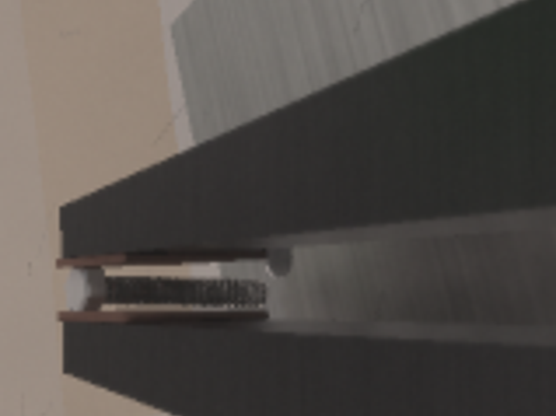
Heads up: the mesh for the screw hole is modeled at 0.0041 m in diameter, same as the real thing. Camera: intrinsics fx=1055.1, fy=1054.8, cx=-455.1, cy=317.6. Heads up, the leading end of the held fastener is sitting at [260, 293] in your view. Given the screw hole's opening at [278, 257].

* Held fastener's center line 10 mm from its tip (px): [156, 291]
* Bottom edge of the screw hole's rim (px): [278, 278]
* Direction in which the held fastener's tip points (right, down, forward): [1.00, 0.03, -0.06]
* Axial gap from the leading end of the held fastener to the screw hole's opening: 0.003 m
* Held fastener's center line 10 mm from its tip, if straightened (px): [156, 296]
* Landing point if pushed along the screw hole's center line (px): [289, 293]
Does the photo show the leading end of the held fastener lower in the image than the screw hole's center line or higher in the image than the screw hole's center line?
Lower
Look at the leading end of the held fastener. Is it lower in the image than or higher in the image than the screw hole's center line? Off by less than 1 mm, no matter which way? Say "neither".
Lower
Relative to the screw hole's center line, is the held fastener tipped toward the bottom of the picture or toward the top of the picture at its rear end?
Up
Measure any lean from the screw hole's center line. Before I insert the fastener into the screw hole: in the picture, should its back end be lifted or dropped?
Dropped
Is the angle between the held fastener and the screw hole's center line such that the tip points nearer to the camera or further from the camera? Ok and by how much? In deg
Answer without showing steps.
0°
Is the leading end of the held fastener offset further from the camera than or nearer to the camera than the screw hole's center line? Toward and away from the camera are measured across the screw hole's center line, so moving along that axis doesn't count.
Nearer
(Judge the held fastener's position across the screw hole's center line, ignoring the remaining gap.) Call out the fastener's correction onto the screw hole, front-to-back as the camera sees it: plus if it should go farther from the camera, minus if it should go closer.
+2 mm
